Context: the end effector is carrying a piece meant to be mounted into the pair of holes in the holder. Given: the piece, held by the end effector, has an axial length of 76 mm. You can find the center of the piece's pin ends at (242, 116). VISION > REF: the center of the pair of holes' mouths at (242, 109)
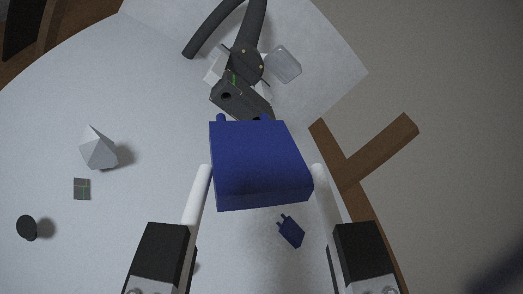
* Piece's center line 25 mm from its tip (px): (248, 137)
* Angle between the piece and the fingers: 18°
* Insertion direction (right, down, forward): [-0.11, -0.61, 0.78]
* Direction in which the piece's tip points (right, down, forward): [-0.23, -0.68, 0.70]
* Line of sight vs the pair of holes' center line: 27°
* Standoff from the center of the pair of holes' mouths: 12 mm
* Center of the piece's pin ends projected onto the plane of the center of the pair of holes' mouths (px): (242, 109)

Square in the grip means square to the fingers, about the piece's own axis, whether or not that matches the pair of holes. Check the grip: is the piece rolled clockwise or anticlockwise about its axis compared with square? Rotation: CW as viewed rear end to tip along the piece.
Clockwise

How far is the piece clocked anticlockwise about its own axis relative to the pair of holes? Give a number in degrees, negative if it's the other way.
37

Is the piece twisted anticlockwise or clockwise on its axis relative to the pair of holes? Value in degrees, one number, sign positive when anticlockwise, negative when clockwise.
37

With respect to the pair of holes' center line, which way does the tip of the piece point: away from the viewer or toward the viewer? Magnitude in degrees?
6° toward

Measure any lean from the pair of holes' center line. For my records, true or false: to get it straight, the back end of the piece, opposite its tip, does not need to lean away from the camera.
True

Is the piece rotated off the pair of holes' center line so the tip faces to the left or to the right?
Left

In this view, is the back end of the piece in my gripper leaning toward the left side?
No
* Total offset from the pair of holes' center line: 0 mm
